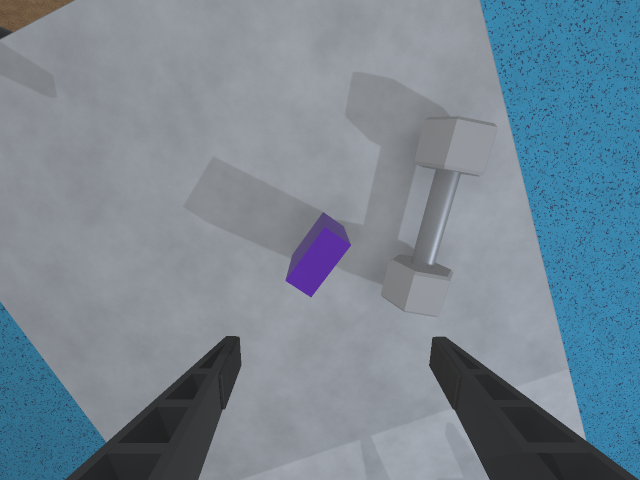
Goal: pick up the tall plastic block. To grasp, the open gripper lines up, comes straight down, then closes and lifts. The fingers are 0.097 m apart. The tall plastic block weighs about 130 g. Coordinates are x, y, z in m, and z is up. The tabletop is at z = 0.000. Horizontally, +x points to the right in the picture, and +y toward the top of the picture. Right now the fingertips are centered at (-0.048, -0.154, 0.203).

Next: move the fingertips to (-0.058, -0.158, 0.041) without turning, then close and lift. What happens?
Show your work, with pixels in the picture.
Open fingertips: (269, 258) and (363, 259)
Their height above the table: 0.041 m
Way in: clear.
The fingers overlap it by 0.039 m from their tips.
Width at the pads: 0.042 m
Once gripped, the pads press on it head-on.
Weight: about 130 g
Center of mass: (317, 250), 0.011 m horizontally from the middle of where it's gripped
The pads can hold that.
Answer: It's held firmly, and lifts cleanly.
